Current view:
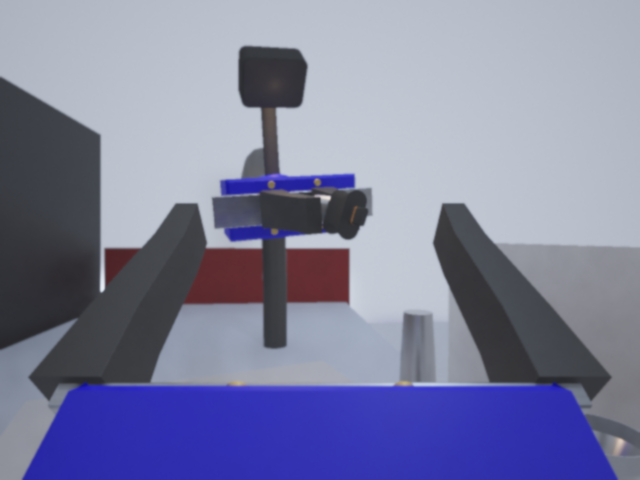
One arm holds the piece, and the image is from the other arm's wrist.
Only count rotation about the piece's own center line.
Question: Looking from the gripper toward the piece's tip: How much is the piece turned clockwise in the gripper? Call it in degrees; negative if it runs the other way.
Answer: -20

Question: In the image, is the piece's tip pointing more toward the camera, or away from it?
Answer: toward
